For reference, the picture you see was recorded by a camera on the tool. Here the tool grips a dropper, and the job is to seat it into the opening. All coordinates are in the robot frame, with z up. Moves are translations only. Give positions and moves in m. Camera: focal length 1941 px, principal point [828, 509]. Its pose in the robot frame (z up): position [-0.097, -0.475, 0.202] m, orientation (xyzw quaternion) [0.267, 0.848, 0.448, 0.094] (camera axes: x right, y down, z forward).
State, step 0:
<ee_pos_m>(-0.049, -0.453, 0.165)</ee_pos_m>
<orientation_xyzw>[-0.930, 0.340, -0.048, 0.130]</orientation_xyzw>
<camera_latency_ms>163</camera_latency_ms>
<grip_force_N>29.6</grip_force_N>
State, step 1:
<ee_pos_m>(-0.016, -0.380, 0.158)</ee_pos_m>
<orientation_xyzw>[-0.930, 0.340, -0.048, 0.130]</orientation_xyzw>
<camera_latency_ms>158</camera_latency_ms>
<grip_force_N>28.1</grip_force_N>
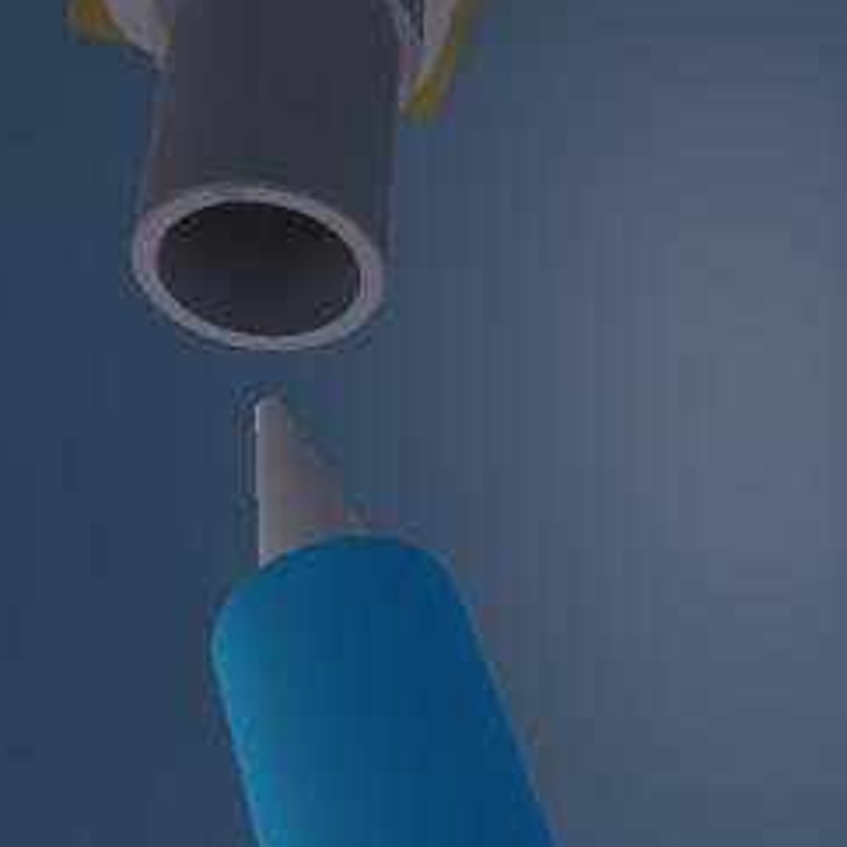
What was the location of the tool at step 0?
(-0.049, -0.453, 0.165)
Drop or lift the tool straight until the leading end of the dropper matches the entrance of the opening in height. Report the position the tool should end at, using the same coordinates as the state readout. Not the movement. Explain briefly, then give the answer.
Now at (-0.016, -0.380, 0.158)
Move by (0.000, 0.000, -0.011)
x: -0.016 + 0.000 = -0.016
y: -0.380 + 0.000 = -0.380
z: 0.158 - 0.011 = 0.147
Final answer: (-0.016, -0.380, 0.147)
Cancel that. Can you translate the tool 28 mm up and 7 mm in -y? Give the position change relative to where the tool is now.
(0.000, -0.007, 0.028)
